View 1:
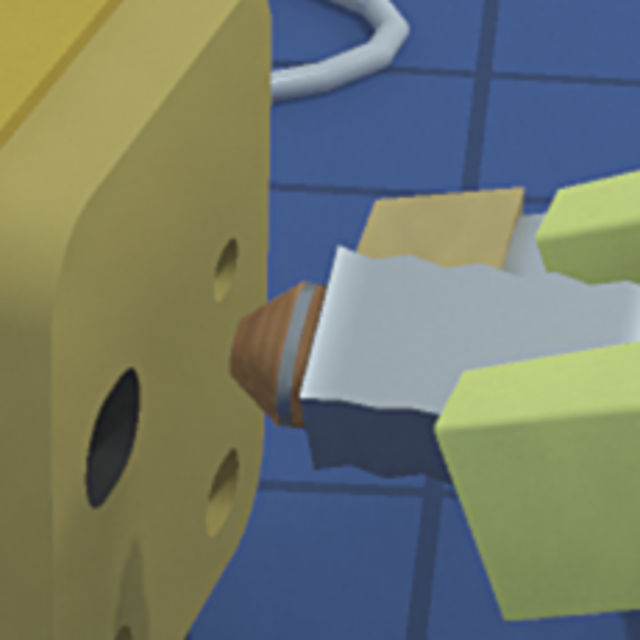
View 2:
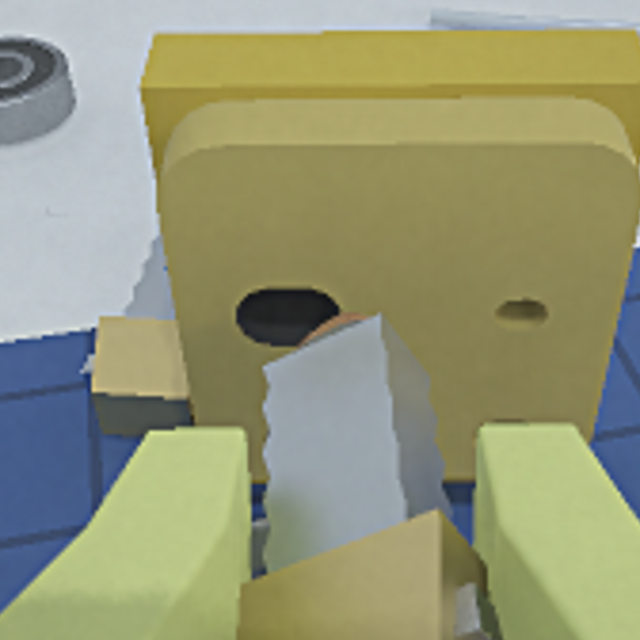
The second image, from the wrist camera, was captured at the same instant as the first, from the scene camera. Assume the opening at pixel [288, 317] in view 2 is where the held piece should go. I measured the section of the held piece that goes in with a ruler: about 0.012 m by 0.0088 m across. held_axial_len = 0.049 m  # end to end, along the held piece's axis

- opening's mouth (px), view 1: (113, 437)
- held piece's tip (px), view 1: (237, 347)
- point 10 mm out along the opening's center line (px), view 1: (236, 457)
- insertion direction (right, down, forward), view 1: [-0.99, -0.15, 0.07]
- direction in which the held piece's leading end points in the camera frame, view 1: [-0.99, -0.12, 0.02]
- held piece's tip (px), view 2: (344, 326)
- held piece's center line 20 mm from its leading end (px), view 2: (356, 467)
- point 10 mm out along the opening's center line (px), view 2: (285, 377)
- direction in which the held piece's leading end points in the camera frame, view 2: [-0.08, -0.69, 0.72]
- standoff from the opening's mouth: 8 mm
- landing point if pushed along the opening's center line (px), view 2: (344, 280)
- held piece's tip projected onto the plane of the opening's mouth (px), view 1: (142, 332)
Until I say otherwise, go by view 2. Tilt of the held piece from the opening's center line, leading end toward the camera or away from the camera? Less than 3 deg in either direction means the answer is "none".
none
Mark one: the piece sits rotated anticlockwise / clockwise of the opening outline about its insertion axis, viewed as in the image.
anticlockwise
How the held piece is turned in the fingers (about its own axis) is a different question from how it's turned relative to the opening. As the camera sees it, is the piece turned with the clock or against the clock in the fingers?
against
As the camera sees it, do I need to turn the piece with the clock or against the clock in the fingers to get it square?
with
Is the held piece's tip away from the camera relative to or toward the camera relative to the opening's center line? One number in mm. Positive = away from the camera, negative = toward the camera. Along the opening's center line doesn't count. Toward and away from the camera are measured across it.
-6
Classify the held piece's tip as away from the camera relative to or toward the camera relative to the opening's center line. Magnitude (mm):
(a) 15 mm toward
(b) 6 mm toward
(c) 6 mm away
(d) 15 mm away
b
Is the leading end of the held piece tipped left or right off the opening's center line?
left
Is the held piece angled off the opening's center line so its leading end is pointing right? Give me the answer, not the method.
no
